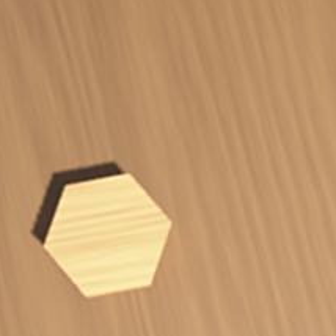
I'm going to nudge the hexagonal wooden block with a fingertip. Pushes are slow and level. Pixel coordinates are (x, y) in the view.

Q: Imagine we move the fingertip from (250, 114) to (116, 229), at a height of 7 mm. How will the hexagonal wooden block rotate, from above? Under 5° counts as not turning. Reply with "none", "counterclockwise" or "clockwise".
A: none
